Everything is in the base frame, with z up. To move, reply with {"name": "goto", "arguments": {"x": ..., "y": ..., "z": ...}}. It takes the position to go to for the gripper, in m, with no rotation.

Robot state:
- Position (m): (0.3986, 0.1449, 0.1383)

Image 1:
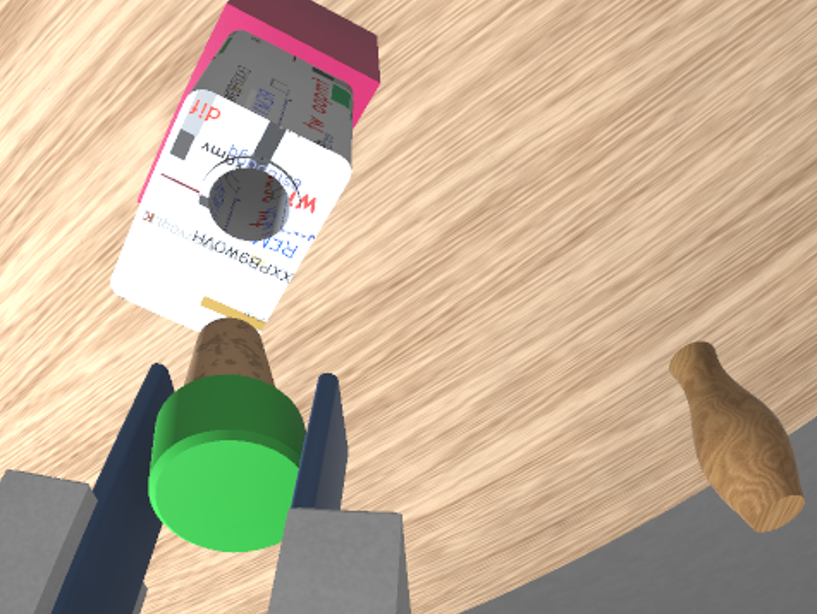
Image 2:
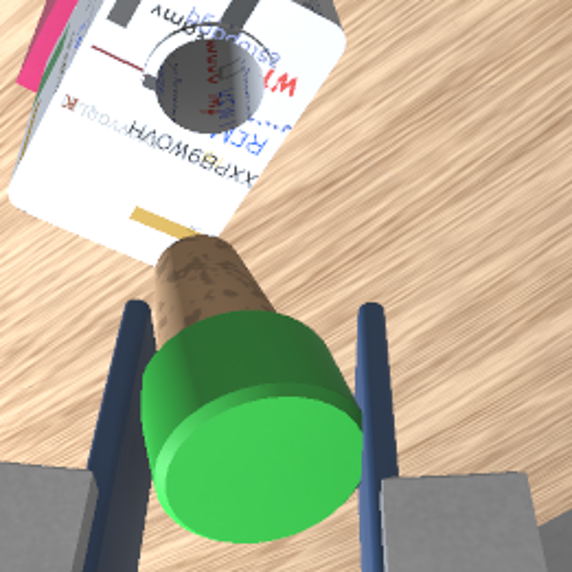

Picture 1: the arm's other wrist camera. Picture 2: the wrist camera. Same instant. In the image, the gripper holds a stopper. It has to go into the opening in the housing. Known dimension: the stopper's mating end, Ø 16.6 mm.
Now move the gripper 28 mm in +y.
{"name": "goto", "arguments": {"x": 0.3986, "y": 0.1729, "z": 0.1383}}
